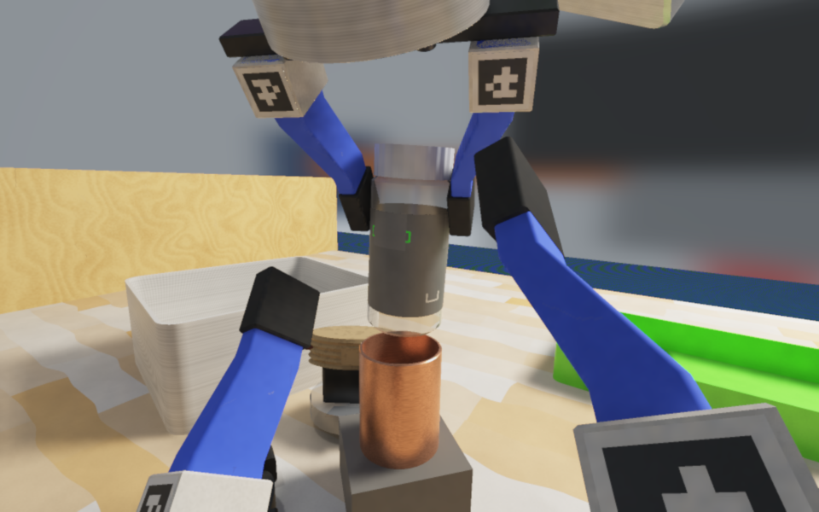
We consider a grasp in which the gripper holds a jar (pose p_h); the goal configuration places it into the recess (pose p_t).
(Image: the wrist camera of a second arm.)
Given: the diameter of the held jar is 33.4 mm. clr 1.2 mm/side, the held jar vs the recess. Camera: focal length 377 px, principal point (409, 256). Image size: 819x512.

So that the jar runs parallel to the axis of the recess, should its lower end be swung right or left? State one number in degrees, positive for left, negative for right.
-2
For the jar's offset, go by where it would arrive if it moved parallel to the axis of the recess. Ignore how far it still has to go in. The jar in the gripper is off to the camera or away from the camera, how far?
To the camera, 3.3 mm.
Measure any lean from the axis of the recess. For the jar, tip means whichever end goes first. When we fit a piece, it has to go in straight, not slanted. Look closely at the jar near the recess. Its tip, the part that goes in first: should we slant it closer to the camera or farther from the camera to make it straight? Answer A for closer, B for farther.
A
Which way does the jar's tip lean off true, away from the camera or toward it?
Away
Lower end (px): (404, 321)
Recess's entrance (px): (400, 346)
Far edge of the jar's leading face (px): (404, 309)
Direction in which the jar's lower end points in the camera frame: [-0.06, 0.97, 0.25]
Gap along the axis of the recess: 13.1 mm
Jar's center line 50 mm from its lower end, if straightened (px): (405, 210)
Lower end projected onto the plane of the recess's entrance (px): (403, 349)
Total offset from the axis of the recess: 3.6 mm
